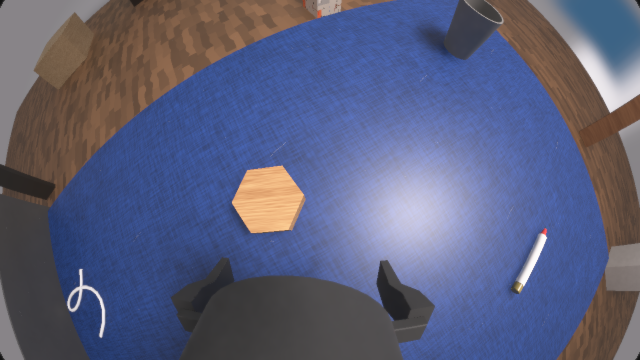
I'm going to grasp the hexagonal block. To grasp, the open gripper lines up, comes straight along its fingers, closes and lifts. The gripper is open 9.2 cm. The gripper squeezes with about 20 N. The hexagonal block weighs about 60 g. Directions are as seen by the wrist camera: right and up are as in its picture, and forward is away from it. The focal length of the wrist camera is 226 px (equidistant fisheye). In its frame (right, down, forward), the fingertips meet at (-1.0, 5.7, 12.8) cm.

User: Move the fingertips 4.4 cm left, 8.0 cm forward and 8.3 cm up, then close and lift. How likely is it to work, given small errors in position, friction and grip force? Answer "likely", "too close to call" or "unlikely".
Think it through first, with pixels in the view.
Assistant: Open fingertips: (219, 153) and (311, 151)
Their height above the table: 4.6 cm
Way in: clear.
Between the pads: nothing. They close 2.6 cm to the side of it.
Answer: unlikely
